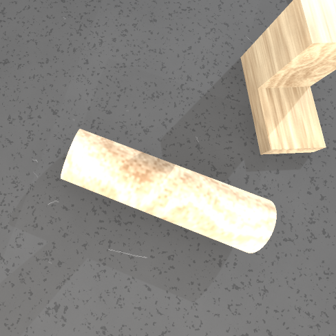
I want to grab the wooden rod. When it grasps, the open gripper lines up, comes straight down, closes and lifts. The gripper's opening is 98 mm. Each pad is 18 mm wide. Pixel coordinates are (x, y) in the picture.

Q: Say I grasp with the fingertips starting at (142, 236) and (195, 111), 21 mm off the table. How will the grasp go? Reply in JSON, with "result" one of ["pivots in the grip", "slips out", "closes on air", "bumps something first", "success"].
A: {"result": "success"}
